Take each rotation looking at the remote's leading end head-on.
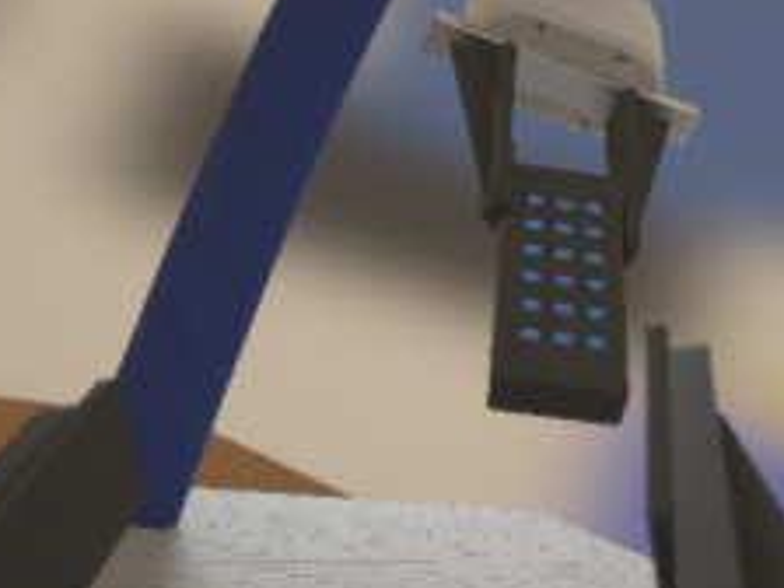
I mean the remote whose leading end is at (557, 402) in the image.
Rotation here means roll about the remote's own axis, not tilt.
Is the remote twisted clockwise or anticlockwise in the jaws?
Anticlockwise
